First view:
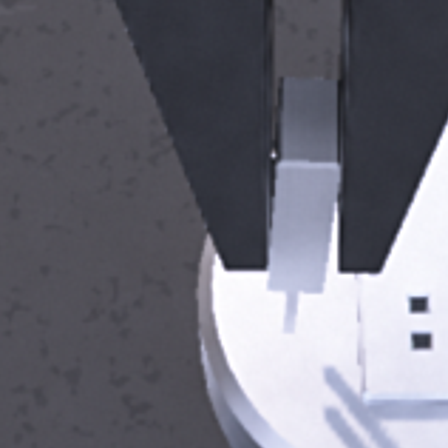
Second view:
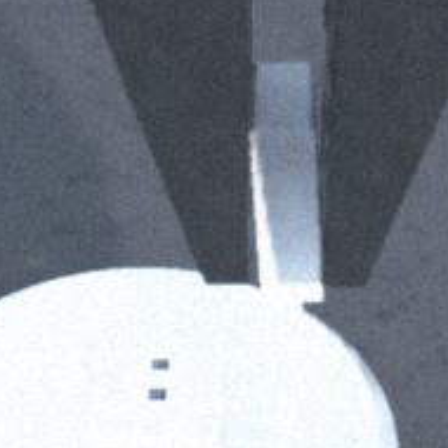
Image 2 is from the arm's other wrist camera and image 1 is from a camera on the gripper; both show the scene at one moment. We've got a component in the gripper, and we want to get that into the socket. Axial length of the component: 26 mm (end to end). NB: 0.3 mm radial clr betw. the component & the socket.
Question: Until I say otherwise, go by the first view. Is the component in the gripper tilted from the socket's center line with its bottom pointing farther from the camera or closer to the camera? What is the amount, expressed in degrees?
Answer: closer, 4 deg
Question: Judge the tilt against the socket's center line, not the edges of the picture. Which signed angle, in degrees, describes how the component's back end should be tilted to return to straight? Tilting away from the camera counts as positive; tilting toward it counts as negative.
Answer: -4°
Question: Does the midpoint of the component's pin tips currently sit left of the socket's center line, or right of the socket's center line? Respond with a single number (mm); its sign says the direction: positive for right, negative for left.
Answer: -11.3
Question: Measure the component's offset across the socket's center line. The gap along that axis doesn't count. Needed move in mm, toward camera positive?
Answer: -1.6 mm
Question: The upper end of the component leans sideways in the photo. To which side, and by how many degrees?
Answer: Right, 3°
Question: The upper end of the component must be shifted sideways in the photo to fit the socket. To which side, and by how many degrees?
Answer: Left, 3°
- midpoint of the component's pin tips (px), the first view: [289, 309]
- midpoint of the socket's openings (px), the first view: [420, 321]
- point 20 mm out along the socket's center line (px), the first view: [440, 201]
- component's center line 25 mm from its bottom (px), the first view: [309, 129]
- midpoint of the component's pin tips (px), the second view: [297, 346]
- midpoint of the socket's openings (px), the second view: [158, 376]
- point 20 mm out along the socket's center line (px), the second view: [149, 184]
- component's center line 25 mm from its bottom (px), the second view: [283, 106]
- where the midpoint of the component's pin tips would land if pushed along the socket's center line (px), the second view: [296, 373]
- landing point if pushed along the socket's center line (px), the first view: [288, 326]
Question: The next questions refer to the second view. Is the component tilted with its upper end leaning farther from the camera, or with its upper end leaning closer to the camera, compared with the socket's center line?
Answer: closer
